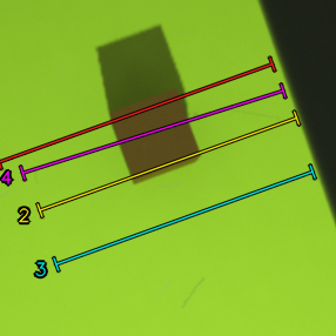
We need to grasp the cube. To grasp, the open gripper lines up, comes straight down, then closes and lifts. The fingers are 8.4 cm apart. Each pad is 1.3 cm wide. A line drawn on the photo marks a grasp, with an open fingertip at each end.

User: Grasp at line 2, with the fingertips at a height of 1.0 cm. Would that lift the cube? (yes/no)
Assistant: yes
